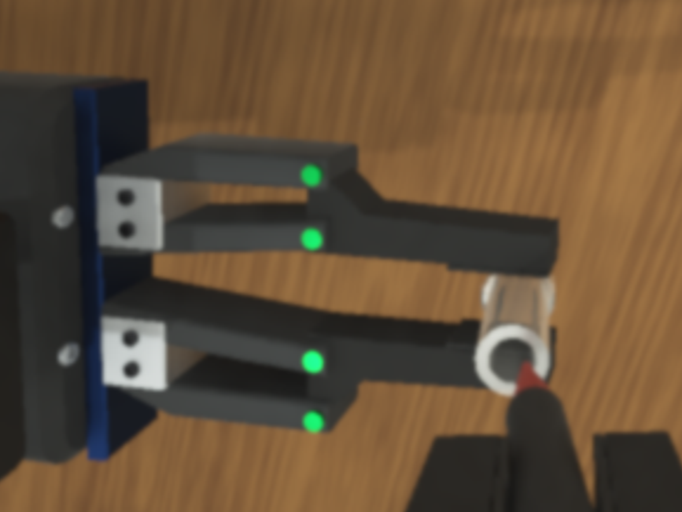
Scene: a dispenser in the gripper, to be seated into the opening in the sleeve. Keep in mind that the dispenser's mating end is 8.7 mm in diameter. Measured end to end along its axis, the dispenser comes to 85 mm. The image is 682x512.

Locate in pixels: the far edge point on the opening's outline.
x=510, y=383

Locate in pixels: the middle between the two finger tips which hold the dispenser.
x=552, y=488

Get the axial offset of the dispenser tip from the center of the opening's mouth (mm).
2.5 mm

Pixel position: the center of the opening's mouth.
x=512, y=360

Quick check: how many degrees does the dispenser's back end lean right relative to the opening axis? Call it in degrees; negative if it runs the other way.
3

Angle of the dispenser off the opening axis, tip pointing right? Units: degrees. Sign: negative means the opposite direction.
-3

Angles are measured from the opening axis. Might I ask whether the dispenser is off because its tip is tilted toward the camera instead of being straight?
No

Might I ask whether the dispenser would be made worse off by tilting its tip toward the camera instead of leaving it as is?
No

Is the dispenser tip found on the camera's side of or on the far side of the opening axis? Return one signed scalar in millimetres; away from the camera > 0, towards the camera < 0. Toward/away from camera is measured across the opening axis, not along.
-0.3

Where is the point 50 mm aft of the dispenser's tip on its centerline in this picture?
x=543, y=464

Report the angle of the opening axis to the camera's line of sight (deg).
27°

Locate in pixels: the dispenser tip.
x=526, y=366

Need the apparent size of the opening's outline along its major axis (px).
48 px

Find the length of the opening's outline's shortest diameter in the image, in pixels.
46 px

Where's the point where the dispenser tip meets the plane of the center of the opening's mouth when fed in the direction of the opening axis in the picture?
x=526, y=360

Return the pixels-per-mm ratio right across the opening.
5.0
